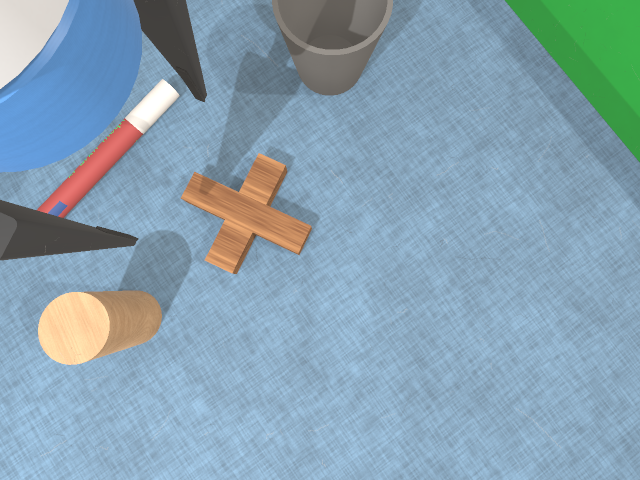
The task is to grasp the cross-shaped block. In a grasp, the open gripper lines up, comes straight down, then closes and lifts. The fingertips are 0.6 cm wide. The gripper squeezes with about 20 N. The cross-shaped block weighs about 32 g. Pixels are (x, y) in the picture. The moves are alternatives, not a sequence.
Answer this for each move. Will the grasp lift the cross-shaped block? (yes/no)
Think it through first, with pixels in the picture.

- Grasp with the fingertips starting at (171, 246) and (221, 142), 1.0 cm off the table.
Way in: clear.
The fingers overlap it by 0.6 cm from their tips.
Width at the pads: 2.0 cm
Once gripped, the pads press on it head-on.
Weight: about 32 g
Center of mass: (247, 214), 4.0 cm horizontally from the middle of where it's gripped
The pads can hold that.
Answer: yes

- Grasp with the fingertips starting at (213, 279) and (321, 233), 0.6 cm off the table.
Way in: clear.
The fingers overlap it by 1.0 cm from their tips.
They meet a corner or a slope.
That's too steep for friction to hold.
Answer: no

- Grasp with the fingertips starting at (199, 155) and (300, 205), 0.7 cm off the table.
Way in: clear.
The fingers overlap it by 0.9 cm from their tips.
Width at the pads: 2.2 cm
Once gripped, the pads press on it about 5° from head-on.
Weight: about 32 g
Center of mass: (247, 214), 2.3 cm horizontally from the middle of where it's gripped
The pads can hold that.
Answer: yes

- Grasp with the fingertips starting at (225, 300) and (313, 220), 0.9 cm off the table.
Way in: clear.
The fingers overlap it by 0.6 cm from their tips.
Width at the pads: 2.1 cm
Once gripped, the pads press on it head-on.
Weight: about 32 g
Center of mass: (247, 214), 3.9 cm horizontally from the middle of where it's gripped
The pads can hold that.
Answer: yes
